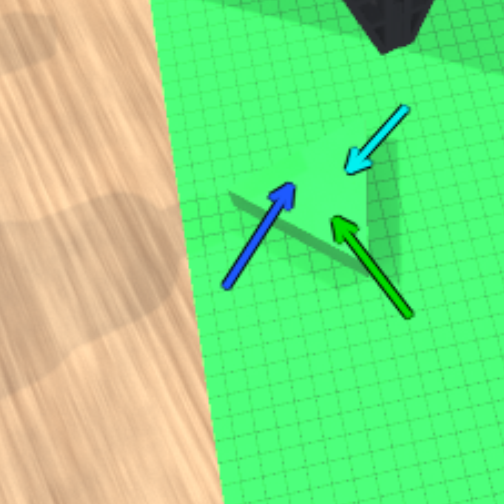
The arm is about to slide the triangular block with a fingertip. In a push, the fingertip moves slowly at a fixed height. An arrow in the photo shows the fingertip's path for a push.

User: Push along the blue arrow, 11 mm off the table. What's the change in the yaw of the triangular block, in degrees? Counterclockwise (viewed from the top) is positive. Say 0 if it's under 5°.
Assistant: -37
